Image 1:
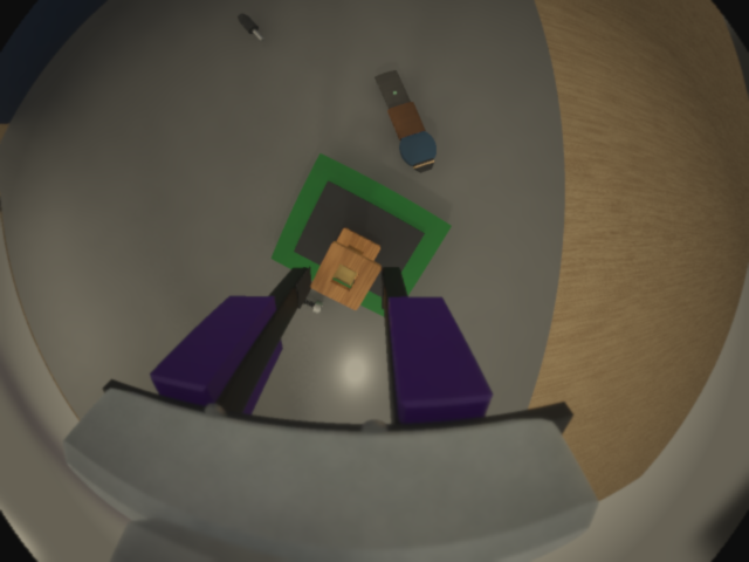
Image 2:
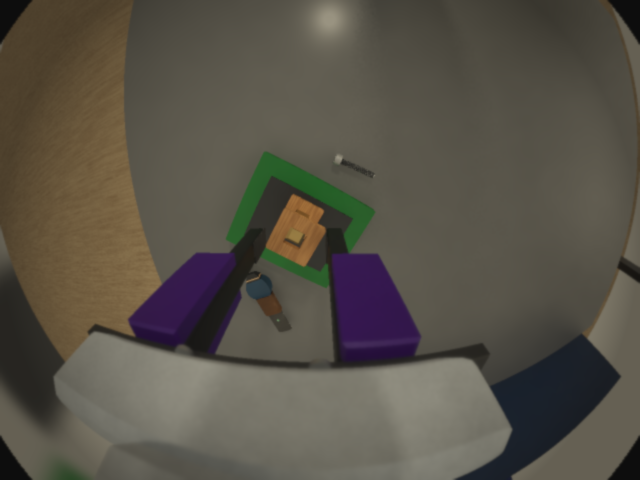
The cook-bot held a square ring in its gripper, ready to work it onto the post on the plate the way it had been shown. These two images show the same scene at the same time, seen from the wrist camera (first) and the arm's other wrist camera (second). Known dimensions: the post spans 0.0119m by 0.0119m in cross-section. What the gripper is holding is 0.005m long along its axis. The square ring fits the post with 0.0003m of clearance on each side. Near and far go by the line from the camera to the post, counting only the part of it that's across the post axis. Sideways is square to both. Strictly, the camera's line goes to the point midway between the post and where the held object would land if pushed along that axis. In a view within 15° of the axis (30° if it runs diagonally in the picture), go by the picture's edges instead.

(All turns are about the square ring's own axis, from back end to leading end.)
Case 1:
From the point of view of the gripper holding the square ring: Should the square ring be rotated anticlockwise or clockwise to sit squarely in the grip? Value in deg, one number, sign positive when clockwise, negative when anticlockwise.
-29

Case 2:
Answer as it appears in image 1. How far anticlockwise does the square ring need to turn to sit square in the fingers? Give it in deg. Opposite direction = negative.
29

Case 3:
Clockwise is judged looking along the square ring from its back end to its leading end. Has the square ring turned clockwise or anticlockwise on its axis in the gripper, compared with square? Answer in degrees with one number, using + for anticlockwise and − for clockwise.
-29

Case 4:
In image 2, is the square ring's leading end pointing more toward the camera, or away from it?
Away
